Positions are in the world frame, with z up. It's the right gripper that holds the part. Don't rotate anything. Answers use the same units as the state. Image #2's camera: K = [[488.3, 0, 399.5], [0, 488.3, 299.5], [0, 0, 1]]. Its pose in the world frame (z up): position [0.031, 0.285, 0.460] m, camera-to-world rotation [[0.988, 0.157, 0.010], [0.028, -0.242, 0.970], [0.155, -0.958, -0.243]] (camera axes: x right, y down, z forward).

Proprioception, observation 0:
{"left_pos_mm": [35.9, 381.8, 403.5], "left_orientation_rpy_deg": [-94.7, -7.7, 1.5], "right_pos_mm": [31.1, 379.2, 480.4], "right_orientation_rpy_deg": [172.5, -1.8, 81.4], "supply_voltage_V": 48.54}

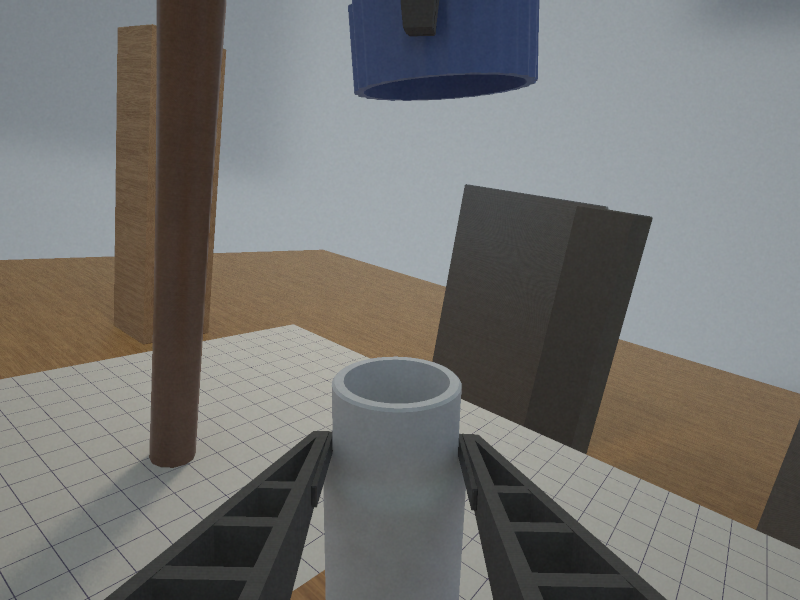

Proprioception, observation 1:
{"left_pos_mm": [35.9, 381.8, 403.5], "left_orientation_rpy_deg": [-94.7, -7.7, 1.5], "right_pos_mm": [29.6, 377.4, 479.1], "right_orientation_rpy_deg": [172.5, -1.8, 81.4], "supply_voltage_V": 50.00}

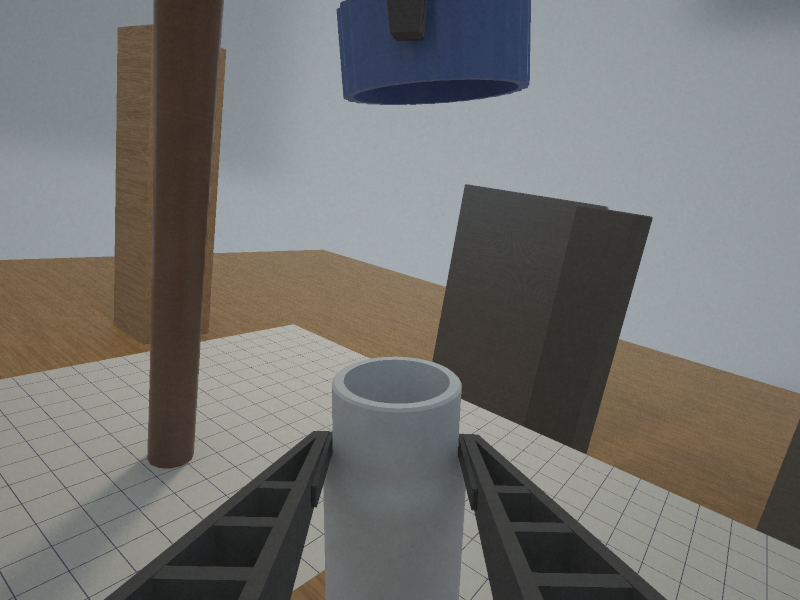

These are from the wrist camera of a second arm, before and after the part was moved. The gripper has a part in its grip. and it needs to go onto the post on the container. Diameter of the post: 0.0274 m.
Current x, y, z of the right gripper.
[29.6, 377.4, 479.1]
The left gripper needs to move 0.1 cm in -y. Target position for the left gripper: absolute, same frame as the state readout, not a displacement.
[35.9, 380.8, 403.5]
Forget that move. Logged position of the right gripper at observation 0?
[31.1, 379.2, 480.4]
